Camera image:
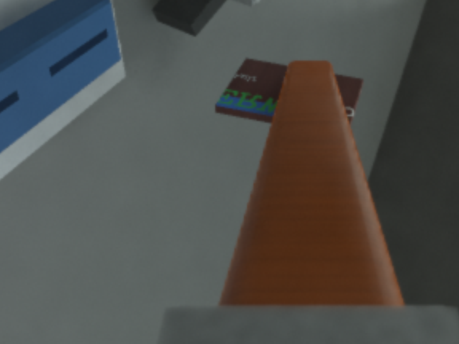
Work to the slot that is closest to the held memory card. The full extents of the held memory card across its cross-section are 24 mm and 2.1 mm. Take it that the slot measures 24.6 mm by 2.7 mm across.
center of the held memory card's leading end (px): (231, 83)
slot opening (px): (80, 51)
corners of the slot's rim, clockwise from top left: (48, 67), (106, 28), (108, 36), (51, 77)
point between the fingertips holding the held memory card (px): (310, 87)
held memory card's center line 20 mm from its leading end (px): (308, 97)
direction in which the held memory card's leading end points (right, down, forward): [-0.97, -0.18, 0.16]
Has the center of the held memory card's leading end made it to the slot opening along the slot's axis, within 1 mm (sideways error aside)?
no
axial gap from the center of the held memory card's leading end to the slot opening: 44.0 mm
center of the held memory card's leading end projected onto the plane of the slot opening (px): (85, 56)
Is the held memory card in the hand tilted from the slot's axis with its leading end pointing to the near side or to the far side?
near side
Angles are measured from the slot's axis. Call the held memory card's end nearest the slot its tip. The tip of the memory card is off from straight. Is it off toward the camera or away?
toward
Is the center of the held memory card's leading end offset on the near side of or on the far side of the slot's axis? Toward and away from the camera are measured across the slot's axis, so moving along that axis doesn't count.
far side
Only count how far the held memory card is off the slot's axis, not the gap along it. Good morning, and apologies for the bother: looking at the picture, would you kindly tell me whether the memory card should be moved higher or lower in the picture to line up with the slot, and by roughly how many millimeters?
Higher, by 1.2 mm
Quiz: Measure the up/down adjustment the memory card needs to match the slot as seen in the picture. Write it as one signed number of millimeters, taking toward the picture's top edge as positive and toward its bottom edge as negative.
+1.2 mm
